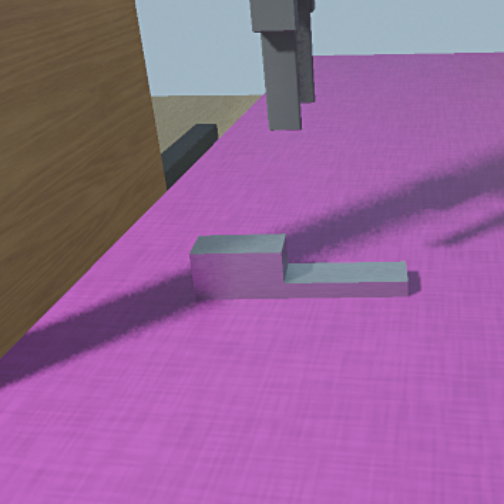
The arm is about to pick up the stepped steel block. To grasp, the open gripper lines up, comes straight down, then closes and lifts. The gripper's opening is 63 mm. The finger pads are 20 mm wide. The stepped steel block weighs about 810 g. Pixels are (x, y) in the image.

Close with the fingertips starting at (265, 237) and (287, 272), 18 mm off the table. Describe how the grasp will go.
A finger hits the stepped steel block on the way in.
